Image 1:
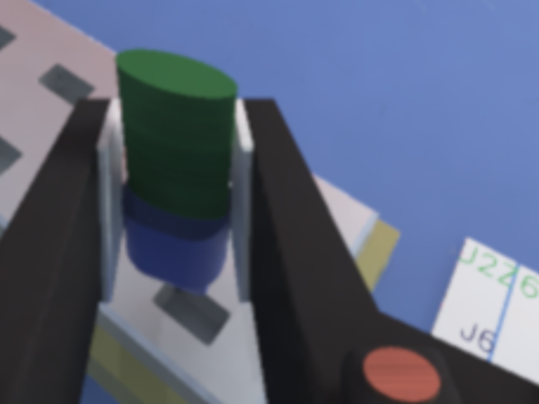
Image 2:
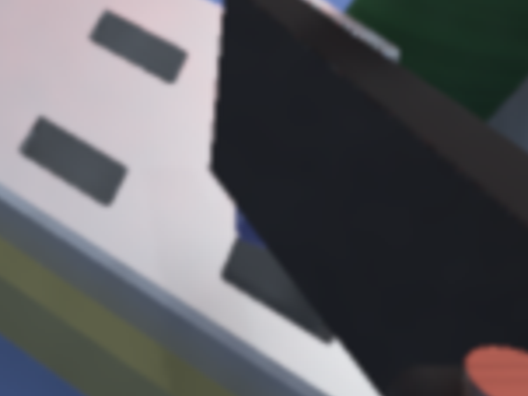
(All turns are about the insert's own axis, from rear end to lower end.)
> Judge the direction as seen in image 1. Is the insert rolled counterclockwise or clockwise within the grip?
clockwise
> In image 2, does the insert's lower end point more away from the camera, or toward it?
away
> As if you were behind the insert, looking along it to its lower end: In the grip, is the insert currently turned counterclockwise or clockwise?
clockwise
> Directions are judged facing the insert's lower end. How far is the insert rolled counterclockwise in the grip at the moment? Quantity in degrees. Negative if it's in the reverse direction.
20
